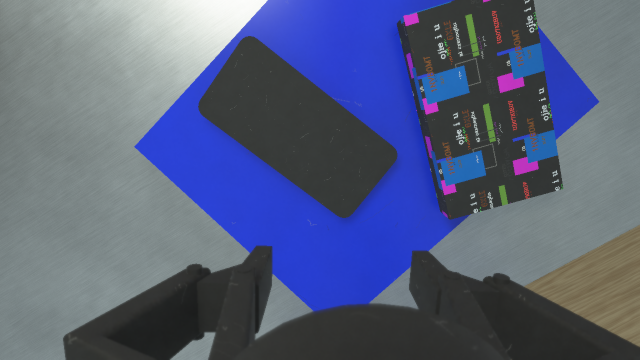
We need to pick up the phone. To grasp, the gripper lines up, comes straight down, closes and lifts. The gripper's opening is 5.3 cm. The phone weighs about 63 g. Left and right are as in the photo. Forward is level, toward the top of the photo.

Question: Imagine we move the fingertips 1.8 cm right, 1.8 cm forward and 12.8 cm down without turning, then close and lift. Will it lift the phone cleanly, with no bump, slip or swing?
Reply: No.

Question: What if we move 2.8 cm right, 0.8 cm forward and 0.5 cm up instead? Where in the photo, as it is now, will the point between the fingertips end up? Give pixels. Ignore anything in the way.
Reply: (418, 254)

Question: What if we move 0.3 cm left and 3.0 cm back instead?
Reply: (333, 338)

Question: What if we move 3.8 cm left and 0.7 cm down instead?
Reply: (245, 260)

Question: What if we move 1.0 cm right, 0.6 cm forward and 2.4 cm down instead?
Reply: (359, 232)

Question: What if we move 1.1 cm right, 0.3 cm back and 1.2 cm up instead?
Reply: (375, 291)

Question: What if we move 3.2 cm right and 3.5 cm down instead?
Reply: (404, 236)

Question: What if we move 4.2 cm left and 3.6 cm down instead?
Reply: (249, 234)

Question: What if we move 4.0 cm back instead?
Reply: (340, 359)
